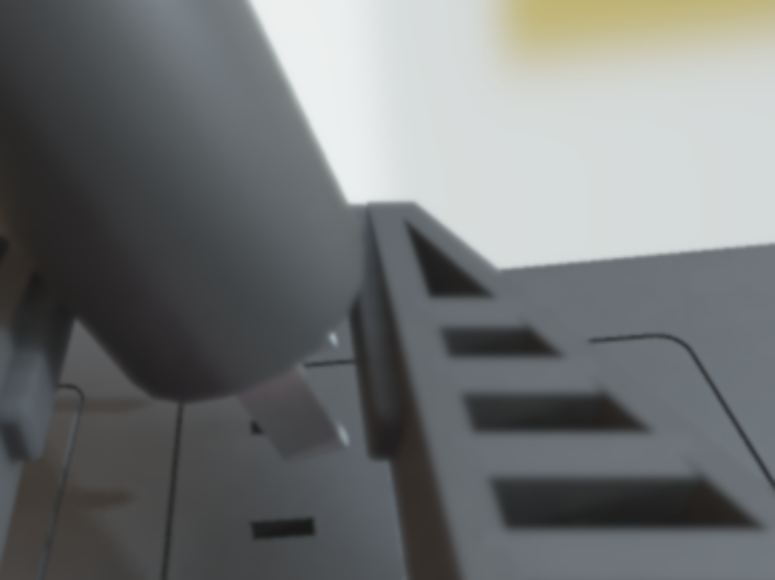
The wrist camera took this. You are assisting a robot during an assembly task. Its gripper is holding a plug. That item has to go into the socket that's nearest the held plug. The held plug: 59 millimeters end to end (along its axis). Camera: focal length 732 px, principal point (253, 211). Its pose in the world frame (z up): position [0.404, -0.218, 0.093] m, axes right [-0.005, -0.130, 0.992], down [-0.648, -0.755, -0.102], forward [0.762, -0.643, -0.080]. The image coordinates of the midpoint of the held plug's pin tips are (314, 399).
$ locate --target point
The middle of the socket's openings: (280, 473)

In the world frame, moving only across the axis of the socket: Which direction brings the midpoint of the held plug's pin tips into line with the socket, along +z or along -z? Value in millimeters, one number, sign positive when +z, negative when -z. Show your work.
Move right ≈ -4.9 mm, along [0.09, 0.00, 1.00]
Move to the far side ≈ -1.6 mm, along [0.99, -0.05, -0.09]
z: -4.9 × 1.0 + -1.6 × -0.09 = -4.8 mm
Answer: -4.8

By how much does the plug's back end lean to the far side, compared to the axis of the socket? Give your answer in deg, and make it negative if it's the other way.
2

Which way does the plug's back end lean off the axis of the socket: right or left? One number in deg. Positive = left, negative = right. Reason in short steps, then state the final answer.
Tip at (314, 399)
30 mm back along its center line: (175, 184)
If it were straight, that would be at (284, 160)
The difference has a component of 112.2 px left
At about 12.4 px/mm, that's 112.2 / 12.4 = 9.0 mm
Its back end leans asin(9.0 / 30) = 17° that way, so its tip points right
Answer: 17

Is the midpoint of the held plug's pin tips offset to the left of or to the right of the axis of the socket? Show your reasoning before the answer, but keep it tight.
Tip at (314, 399), socket at (280, 473)
Gap along the axis ≈ 9.9 mm
Pushed straight in, it lands at (321, 455)
Its miss has a component of 43.6 px right
Scale that way ≈ 8.97 px/mm
Offset = 43.6 / 8.97 = 4.9 mm
Answer: Right

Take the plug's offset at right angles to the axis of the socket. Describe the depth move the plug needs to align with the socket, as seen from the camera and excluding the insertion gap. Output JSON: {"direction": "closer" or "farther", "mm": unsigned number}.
{"direction": "closer", "mm": 1.6}

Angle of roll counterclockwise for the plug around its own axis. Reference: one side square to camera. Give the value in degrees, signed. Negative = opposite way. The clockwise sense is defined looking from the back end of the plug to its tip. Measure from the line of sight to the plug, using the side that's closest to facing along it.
-23

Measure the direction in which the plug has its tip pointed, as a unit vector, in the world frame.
[-0.06, -0.95, 0.30]

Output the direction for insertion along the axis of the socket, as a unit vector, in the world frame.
[-0.05, -1.00, 0.00]

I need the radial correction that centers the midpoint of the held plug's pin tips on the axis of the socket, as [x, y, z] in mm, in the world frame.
[-2.0, 0.1, -4.7]
